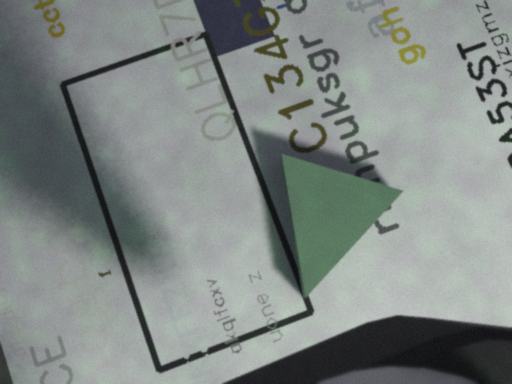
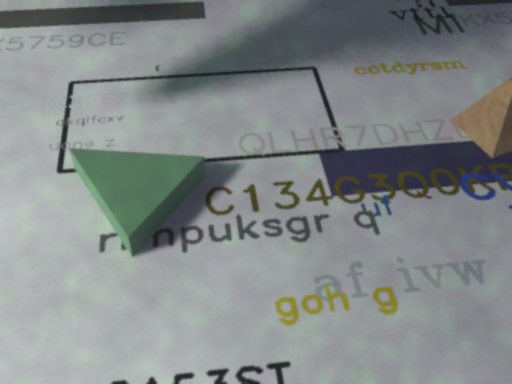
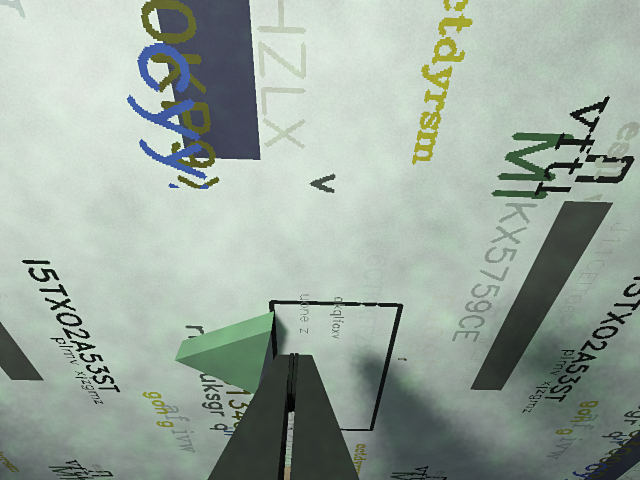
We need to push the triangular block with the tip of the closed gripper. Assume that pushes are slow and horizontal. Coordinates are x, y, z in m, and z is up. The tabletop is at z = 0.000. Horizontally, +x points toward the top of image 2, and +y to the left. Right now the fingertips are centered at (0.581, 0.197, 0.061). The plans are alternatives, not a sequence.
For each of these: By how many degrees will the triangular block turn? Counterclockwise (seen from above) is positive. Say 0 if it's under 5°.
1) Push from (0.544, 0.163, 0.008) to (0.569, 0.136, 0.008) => -40
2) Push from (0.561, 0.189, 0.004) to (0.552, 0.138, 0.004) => -25
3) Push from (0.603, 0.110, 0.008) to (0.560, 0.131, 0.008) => 18
